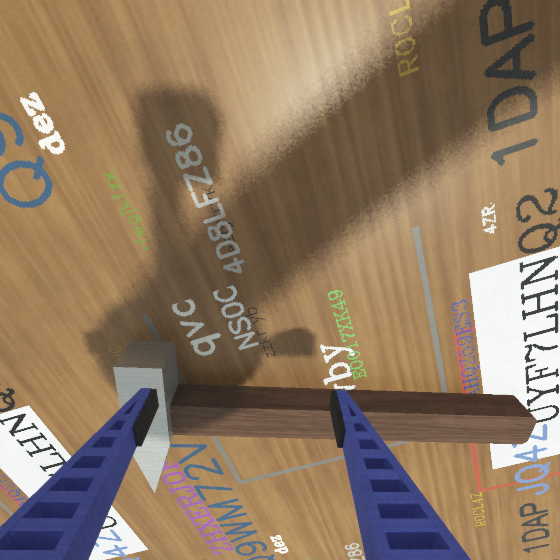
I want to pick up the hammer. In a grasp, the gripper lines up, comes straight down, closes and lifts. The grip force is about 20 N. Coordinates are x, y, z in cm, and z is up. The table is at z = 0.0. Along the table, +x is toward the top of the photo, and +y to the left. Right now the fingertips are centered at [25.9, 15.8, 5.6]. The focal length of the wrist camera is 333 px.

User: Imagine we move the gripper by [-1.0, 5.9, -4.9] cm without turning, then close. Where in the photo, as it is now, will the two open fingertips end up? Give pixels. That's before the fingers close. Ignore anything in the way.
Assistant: [82, 348] and [209, 349]

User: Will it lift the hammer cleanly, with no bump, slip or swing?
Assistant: Yes

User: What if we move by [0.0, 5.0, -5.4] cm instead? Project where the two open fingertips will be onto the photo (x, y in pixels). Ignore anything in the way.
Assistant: [98, 327] and [225, 328]

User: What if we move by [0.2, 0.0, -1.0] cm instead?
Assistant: [165, 376] and [326, 378]

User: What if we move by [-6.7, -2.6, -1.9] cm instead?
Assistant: [237, 469] and [365, 469]

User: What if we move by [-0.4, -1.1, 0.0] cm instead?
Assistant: [188, 404] and [357, 405]

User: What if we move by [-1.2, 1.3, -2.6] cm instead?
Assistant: [150, 378] and [293, 380]
